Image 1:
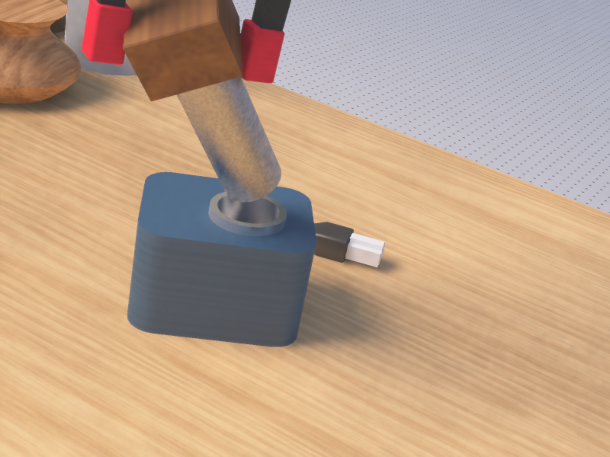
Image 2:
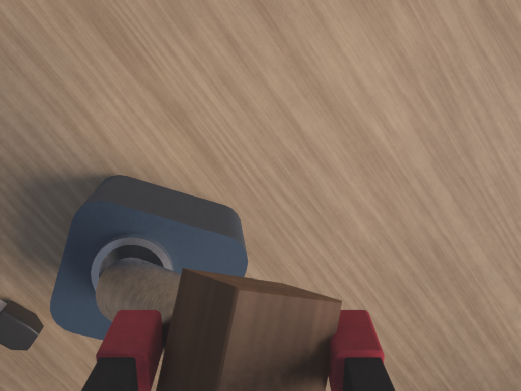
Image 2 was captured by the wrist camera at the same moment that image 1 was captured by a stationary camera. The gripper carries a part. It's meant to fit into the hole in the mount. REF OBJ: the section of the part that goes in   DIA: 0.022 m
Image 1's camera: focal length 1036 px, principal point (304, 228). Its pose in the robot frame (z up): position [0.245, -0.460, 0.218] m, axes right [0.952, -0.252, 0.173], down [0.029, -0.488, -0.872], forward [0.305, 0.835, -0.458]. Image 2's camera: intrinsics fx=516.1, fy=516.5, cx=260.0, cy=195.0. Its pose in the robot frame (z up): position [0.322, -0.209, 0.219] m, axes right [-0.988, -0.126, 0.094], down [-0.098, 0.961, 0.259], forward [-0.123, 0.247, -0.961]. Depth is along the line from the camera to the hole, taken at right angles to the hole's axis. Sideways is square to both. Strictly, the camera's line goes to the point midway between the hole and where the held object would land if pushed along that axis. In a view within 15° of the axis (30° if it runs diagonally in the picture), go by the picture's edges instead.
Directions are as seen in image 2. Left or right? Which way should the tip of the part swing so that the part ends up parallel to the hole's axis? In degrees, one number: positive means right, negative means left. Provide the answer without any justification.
26
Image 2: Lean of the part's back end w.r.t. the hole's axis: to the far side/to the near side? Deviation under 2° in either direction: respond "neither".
Near side
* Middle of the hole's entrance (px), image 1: (248, 208)
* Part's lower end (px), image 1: (252, 179)
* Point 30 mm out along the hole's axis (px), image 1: (261, 134)
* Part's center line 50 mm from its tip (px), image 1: (205, 77)
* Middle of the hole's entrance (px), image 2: (132, 275)
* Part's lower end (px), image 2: (128, 290)
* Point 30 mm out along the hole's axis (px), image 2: (118, 316)
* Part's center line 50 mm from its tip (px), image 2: (205, 328)
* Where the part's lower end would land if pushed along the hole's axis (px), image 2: (133, 275)
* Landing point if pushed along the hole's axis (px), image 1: (247, 208)
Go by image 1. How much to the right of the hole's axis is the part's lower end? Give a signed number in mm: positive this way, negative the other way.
-0.3
